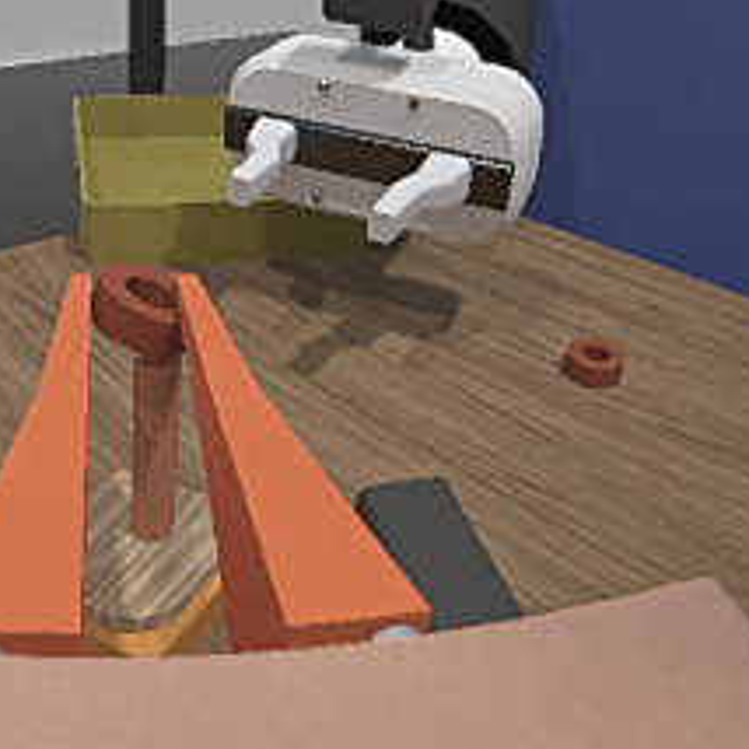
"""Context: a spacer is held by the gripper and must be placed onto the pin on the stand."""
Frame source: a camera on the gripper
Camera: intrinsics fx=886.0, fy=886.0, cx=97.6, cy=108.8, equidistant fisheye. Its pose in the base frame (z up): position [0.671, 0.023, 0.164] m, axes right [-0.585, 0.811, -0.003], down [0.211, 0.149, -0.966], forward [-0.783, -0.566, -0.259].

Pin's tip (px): (158, 354)
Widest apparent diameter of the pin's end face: 49 px
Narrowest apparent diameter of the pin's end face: 25 px
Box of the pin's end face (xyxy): [133, 342, 182, 367]
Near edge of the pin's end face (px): (158, 367)
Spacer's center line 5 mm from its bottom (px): (146, 306)
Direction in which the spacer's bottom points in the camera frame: [-0.37, 0.90, 0.24]
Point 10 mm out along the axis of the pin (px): (159, 312)
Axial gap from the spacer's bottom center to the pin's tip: 6 mm
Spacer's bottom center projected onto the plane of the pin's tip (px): (136, 351)
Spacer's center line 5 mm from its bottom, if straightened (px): (137, 305)
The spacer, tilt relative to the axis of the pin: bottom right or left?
Left
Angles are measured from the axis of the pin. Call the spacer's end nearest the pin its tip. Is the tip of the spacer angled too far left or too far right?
Too far left
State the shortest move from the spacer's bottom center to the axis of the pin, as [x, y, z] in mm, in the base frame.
[-1.6, 4.3, 0.0]
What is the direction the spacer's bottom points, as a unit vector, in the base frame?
[0.22, -0.30, -0.93]
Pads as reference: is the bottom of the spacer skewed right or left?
Left
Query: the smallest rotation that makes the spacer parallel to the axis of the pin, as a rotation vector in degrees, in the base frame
[18, 13, 0]
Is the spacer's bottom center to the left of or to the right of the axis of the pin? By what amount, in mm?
5 mm left
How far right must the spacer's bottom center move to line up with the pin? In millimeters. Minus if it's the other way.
5
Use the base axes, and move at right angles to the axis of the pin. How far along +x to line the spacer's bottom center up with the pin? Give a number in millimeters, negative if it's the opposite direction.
-2
